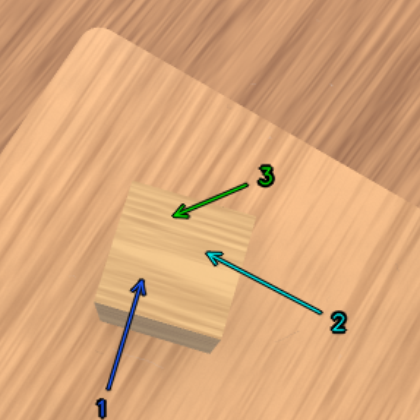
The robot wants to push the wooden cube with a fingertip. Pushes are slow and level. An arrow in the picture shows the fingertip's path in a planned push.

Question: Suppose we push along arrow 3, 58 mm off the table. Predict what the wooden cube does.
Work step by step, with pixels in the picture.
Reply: The push goes from [246, 184] to [174, 215].
In the picture, it goes mostly left.
The center of mass is at [173, 272]. Projected to the push's height, it's at [175, 260].
The push's line passes above the center of mass.
Pushing left, above the center of mass, turns it counterclockwise.
Answer: It slides, and turns counterclockwise by about 20° (seen from above).
